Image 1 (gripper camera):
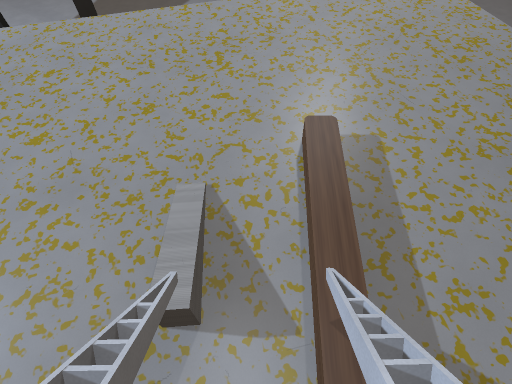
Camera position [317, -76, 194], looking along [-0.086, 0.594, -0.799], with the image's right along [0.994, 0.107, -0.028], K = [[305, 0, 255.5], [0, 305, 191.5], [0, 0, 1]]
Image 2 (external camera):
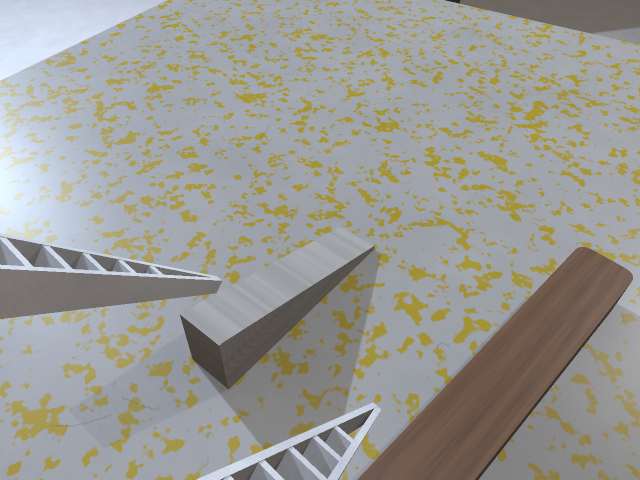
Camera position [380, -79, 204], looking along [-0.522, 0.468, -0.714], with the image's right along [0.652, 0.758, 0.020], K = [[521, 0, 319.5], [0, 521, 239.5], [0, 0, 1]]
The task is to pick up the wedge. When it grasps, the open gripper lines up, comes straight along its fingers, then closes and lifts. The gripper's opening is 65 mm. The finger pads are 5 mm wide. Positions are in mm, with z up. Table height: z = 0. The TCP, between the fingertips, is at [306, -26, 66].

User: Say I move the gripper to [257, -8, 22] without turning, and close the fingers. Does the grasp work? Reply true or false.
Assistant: true

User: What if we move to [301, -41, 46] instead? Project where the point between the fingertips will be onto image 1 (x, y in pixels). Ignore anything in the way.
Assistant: [239, 322]

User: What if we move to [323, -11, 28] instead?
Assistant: [288, 279]
